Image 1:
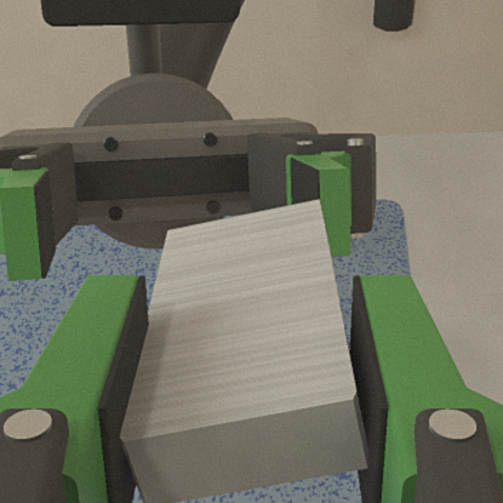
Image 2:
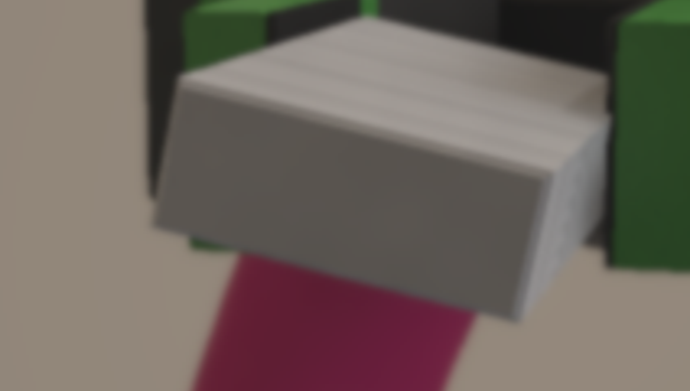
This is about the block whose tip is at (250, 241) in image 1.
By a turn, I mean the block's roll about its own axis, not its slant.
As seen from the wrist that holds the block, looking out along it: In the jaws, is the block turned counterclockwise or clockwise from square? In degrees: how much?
12° counterclockwise
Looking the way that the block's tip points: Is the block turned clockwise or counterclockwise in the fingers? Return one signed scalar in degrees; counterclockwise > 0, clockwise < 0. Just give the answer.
12
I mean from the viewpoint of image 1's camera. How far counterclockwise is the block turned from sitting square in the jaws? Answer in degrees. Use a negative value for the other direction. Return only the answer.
12
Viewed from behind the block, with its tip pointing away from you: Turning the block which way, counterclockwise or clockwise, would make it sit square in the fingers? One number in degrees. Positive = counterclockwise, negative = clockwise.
-12
